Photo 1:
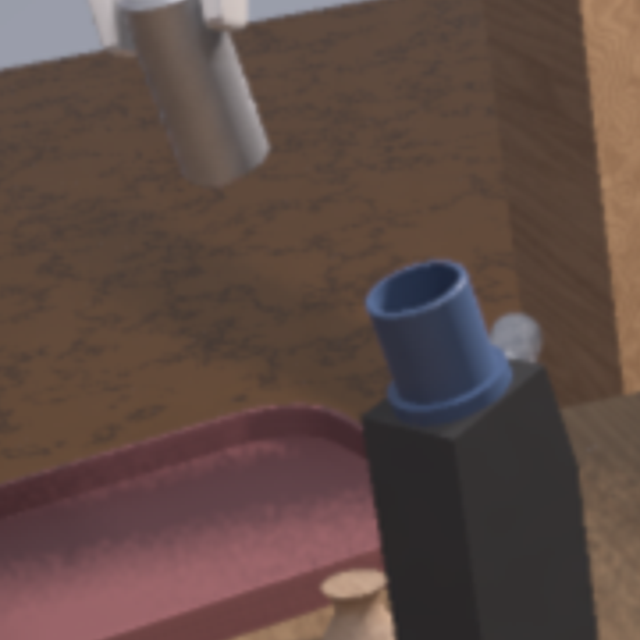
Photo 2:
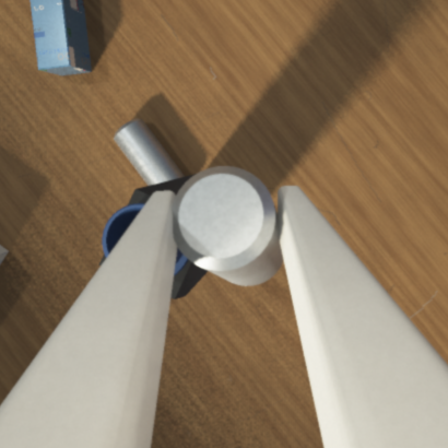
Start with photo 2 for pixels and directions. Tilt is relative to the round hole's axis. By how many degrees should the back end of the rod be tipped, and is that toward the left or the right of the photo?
4.2°, toward the right.

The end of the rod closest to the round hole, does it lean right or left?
It leans right.

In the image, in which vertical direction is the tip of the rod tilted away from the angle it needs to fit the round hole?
Down

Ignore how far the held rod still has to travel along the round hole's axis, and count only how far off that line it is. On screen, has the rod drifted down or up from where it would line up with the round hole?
Down

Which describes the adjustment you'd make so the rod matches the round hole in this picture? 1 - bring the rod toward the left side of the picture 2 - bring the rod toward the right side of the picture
1

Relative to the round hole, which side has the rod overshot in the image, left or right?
Right
